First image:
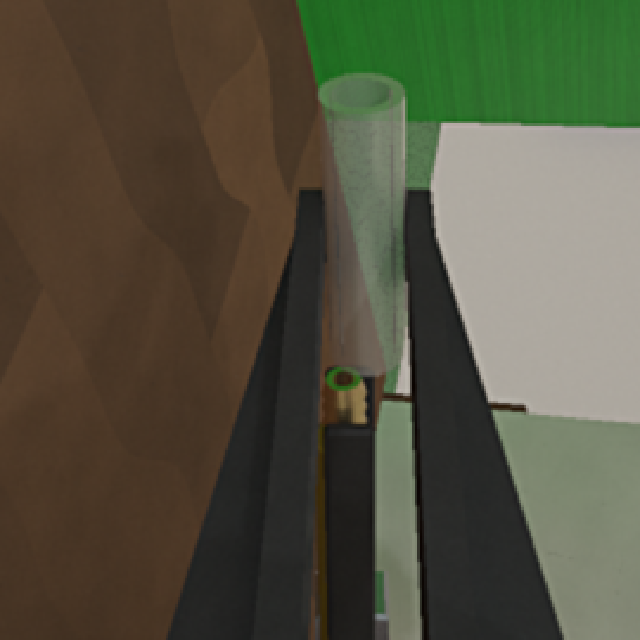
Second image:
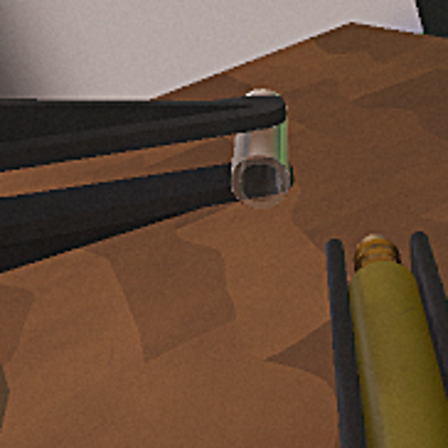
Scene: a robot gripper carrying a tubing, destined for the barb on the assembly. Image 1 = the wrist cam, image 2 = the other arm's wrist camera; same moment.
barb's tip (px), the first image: x=343, y=378
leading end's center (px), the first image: x=368, y=349
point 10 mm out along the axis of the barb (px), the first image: x=343, y=339
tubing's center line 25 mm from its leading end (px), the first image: x=365, y=229
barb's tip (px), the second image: x=375, y=250
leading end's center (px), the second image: x=260, y=182
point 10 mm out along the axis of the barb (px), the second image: x=370, y=227
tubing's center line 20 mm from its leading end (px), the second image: x=261, y=151
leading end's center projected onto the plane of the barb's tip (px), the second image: x=256, y=239
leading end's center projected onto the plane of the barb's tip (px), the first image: x=368, y=467

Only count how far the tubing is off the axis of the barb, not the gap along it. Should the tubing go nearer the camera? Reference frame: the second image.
No

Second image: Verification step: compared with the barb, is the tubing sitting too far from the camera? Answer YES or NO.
NO

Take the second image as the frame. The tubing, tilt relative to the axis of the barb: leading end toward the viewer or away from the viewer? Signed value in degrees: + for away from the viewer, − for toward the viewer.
-1

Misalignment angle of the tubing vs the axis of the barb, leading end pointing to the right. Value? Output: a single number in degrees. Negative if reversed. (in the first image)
1
